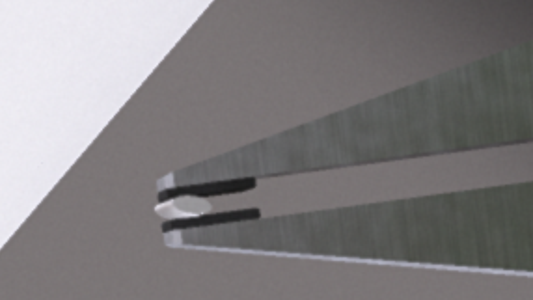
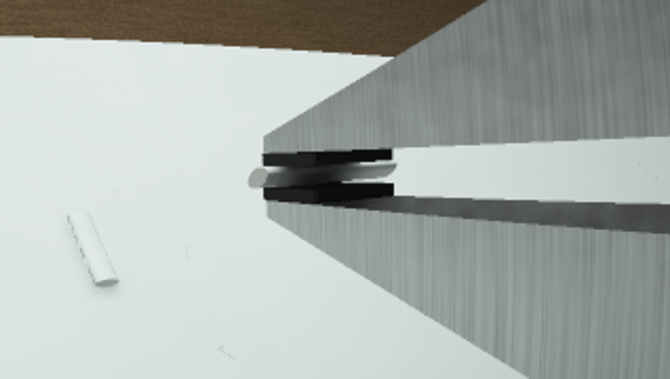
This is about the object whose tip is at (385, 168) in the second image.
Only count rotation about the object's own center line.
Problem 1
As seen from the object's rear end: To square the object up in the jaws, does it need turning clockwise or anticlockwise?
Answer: Clockwise

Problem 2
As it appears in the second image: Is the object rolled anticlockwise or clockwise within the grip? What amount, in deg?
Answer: 15.7° anticlockwise

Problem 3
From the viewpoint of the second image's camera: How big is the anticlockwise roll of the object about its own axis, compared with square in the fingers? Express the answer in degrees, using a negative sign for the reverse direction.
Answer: 15.7
